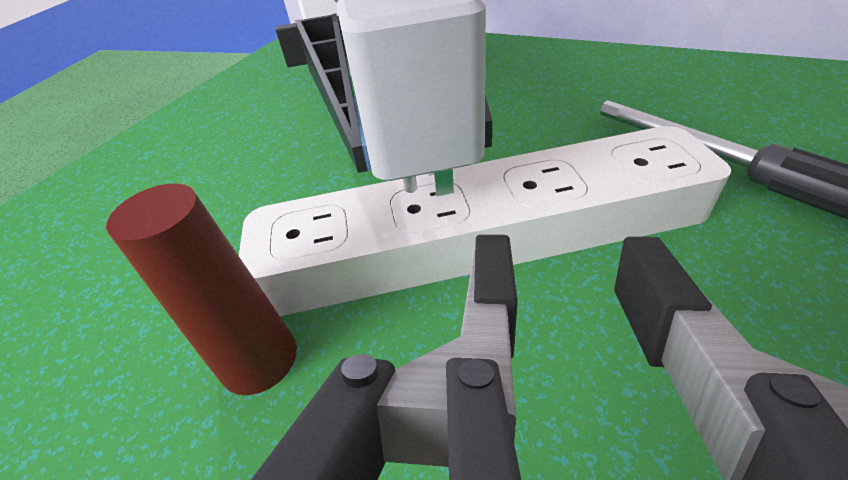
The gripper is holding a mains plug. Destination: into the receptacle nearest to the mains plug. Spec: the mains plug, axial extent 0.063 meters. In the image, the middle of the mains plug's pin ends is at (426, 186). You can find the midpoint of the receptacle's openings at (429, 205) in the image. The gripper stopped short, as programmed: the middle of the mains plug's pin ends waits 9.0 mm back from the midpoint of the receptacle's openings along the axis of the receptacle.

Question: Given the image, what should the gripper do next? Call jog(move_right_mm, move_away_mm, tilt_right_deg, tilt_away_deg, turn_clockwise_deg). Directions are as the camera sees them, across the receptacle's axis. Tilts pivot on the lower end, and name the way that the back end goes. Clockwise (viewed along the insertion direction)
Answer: jog(0.0, -0.3, 0, 0, 0)
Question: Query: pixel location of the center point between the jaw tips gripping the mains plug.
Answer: (424, 147)
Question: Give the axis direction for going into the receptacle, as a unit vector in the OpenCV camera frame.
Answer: [0.09, 0.70, 0.71]
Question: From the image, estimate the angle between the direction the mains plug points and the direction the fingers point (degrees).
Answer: 89.6 degrees
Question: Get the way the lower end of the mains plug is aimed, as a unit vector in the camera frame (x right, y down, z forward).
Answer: [0.09, 0.71, 0.70]
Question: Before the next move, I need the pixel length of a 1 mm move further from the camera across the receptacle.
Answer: 1.7
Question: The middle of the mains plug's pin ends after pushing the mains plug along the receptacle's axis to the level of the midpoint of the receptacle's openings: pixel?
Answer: (429, 205)
